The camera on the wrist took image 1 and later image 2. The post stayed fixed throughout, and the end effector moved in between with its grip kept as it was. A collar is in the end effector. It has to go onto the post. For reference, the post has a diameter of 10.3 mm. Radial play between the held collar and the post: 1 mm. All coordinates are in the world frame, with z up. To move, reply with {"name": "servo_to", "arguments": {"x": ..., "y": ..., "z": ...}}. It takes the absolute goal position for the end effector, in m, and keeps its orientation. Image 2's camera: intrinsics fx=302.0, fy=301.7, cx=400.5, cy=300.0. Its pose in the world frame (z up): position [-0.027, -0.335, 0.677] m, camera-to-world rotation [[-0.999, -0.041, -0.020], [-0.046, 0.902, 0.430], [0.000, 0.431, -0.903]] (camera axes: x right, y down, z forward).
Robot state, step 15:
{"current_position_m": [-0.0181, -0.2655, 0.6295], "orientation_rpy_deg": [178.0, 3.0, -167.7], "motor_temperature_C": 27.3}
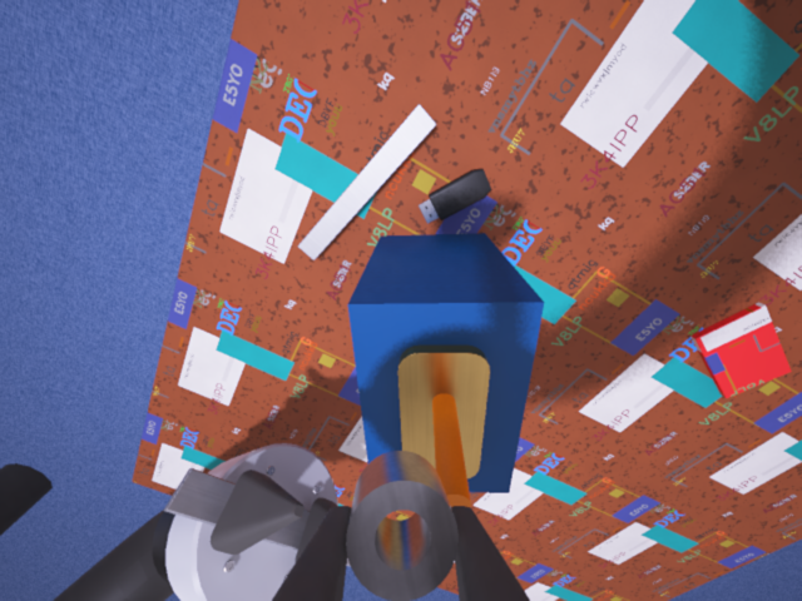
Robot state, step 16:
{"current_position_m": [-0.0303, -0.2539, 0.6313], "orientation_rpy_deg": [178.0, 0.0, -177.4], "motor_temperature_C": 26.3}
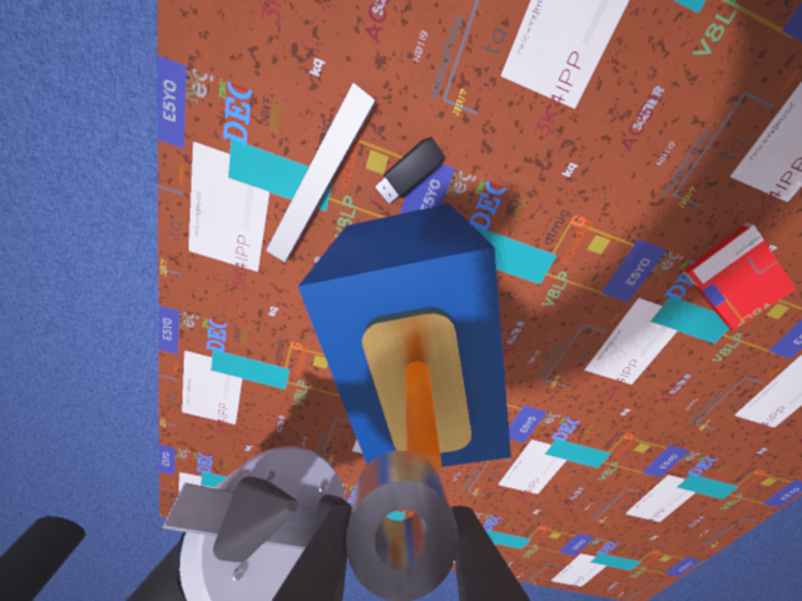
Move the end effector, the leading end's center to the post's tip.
{"name": "servo_to", "arguments": {"x": -0.0376, "y": -0.2561, "z": 0.6231}}
